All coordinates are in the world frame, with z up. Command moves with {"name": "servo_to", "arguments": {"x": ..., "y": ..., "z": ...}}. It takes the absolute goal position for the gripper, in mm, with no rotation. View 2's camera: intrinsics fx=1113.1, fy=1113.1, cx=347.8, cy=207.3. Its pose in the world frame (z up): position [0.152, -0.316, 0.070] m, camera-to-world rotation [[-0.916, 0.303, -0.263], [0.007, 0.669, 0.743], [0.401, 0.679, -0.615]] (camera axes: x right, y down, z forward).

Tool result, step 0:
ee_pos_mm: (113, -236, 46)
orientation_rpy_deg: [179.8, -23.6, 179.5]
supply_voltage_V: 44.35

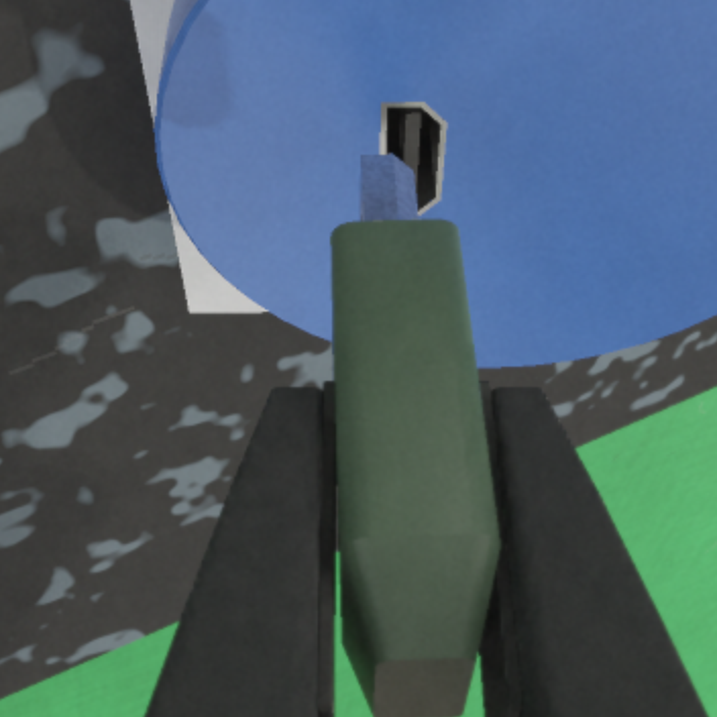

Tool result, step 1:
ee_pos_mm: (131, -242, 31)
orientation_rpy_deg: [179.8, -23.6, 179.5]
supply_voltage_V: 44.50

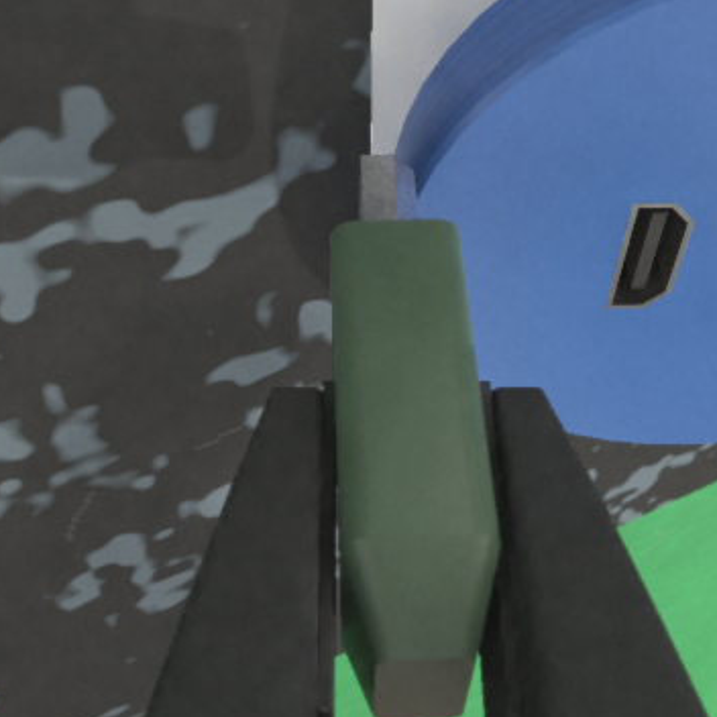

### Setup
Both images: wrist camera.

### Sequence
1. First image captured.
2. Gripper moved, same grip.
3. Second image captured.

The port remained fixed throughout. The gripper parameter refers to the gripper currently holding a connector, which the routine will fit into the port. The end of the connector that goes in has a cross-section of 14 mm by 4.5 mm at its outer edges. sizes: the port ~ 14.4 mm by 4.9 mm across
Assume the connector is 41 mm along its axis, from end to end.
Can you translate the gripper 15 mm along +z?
{"name": "servo_to", "arguments": {"x": 131, "y": -242, "z": 46}}
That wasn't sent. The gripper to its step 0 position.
{"name": "servo_to", "arguments": {"x": 113, "y": -236, "z": 46}}
